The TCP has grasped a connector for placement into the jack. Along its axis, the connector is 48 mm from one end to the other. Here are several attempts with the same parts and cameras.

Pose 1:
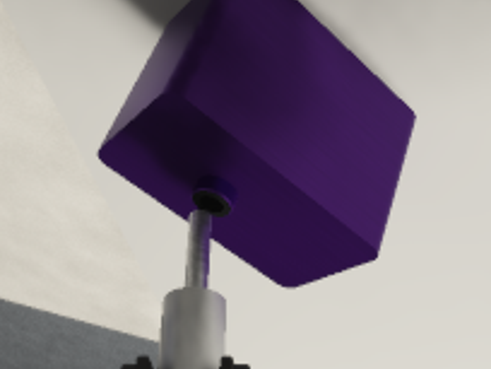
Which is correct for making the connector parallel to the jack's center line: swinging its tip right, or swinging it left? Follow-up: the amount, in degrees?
Right, 16.0°

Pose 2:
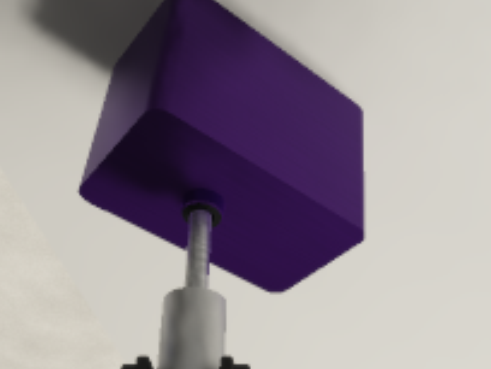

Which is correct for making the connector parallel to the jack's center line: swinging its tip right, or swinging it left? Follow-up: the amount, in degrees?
Right, 4.0°

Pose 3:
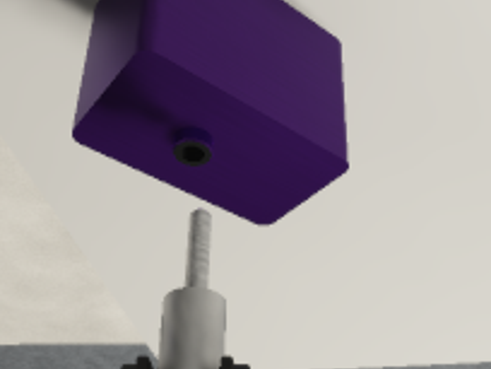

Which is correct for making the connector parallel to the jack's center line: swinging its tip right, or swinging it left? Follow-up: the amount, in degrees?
0.0°

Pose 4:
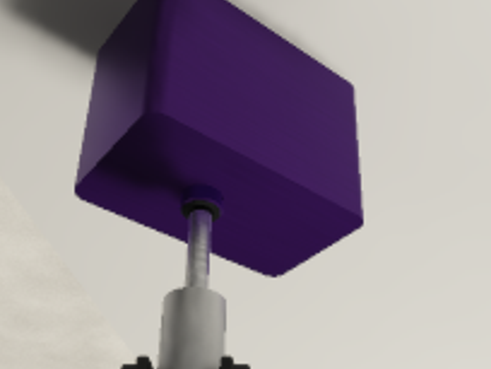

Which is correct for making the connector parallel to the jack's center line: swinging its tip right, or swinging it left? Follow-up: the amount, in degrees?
0.0°

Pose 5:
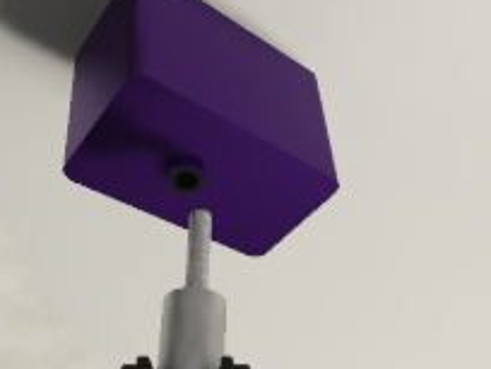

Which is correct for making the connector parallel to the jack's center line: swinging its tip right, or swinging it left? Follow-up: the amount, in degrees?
Left, 5.3°
